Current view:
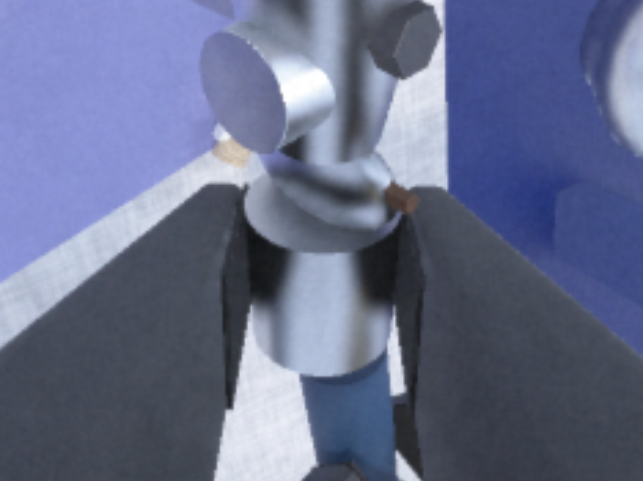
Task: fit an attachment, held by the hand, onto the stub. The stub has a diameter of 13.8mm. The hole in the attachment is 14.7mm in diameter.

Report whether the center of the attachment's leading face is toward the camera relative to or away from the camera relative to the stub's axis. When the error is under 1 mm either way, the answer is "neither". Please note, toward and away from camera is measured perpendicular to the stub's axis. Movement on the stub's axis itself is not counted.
Toward
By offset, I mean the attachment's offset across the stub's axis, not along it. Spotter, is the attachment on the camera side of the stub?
Yes
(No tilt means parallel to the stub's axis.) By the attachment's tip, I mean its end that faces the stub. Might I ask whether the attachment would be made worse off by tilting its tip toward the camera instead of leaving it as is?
Yes
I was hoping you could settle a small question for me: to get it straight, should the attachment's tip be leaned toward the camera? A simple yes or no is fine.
No
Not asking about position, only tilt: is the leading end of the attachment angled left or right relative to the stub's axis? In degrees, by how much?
7° left
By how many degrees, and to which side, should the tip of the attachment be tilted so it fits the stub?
7° to the right
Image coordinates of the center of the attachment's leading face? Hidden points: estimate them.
(321, 324)
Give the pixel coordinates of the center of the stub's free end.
(340, 348)
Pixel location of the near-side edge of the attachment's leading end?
(329, 377)
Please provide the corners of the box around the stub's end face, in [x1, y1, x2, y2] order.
[295, 313, 387, 385]
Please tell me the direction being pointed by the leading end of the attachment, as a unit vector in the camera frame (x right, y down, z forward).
[-0.01, 0.73, 0.68]
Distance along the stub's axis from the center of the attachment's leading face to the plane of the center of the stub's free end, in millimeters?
10.5 mm
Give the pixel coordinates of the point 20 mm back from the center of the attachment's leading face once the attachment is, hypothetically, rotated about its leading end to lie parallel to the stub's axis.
(304, 215)
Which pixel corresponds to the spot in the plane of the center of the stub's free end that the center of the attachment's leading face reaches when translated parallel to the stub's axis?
(329, 372)
